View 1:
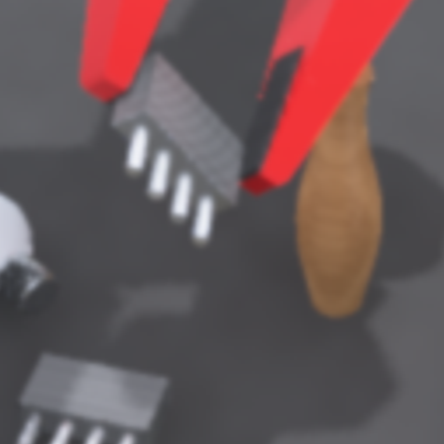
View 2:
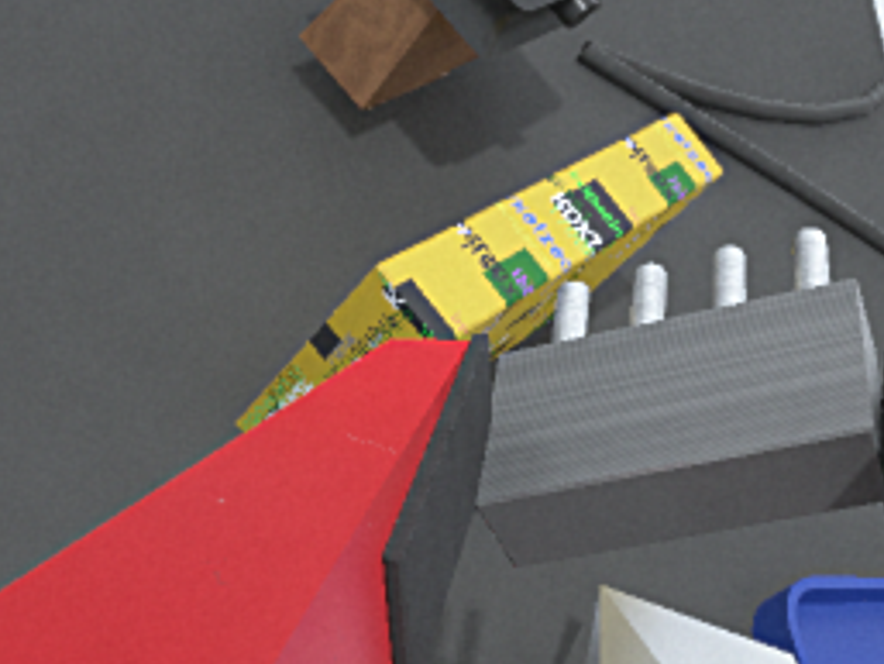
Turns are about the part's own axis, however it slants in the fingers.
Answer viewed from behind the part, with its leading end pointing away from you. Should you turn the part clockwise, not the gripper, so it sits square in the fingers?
Yes
